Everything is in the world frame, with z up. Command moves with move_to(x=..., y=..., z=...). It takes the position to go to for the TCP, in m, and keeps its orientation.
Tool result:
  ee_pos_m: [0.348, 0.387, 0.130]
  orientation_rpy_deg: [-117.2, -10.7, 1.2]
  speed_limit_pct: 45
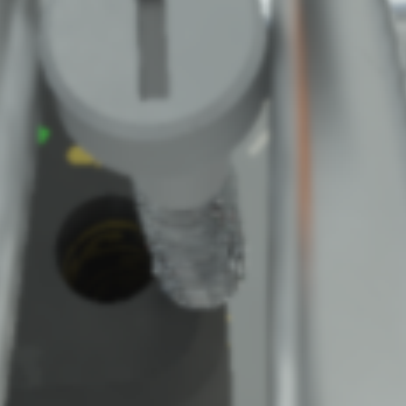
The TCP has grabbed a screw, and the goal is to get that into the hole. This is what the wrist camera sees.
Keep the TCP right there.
move_to(x=0.348, y=0.387, z=0.130)
